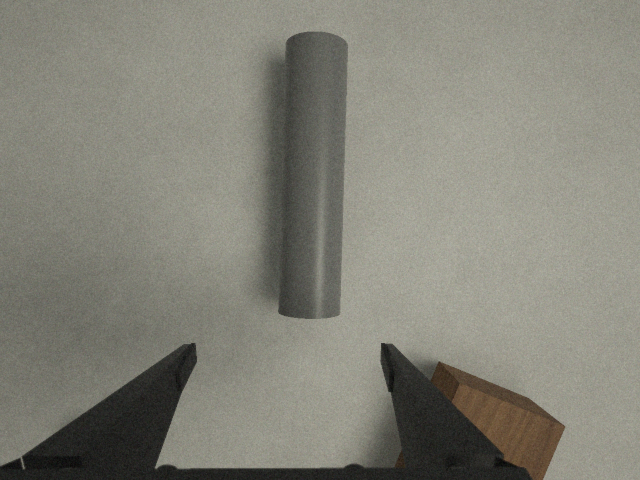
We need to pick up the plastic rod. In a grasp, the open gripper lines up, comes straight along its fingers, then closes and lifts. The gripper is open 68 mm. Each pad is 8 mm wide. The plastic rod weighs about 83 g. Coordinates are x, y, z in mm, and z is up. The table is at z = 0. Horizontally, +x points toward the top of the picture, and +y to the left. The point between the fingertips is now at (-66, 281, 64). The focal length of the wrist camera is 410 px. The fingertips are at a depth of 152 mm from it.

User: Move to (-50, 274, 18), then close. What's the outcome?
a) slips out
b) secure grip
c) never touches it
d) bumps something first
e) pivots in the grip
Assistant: b
